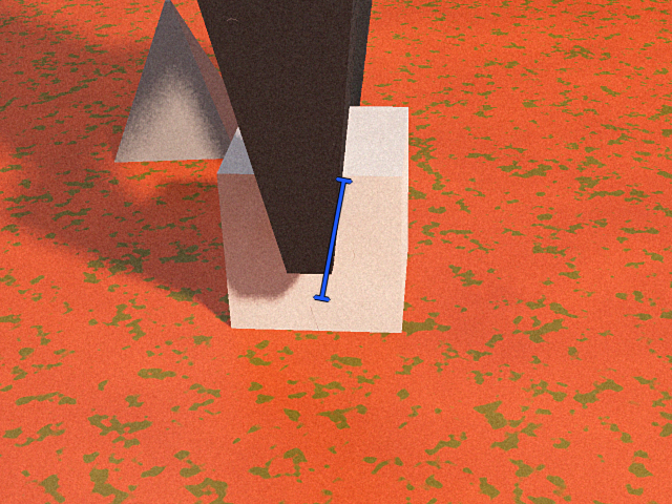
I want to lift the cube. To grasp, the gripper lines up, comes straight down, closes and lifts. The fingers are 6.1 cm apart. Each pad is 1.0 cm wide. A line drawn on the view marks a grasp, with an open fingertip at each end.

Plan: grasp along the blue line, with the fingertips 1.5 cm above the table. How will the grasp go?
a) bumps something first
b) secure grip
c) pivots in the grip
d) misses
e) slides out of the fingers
b
